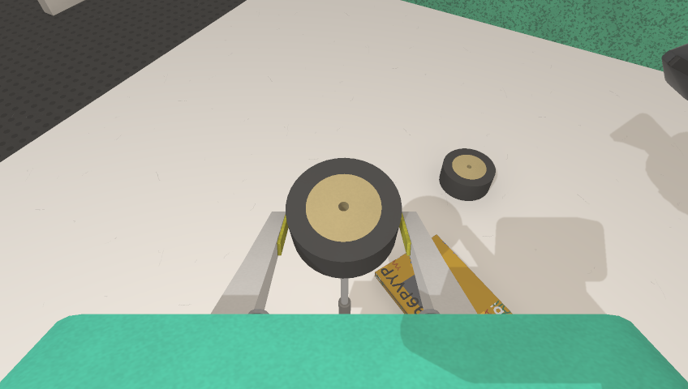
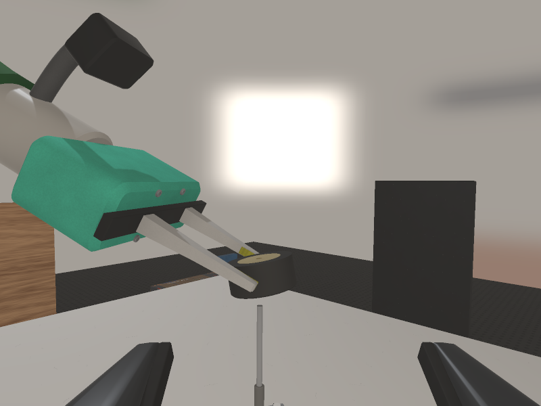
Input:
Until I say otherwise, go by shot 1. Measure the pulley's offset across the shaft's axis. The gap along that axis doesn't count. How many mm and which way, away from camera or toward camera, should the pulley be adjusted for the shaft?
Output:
2.7 mm toward the camera.

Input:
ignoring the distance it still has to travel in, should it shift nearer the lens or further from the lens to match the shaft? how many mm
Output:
nearer the lens, 2.7 mm

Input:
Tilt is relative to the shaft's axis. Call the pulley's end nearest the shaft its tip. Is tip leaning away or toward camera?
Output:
away

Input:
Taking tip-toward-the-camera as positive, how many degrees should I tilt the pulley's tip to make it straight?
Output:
10.3 degrees

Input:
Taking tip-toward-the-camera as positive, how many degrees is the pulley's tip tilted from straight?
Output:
-10.3 degrees
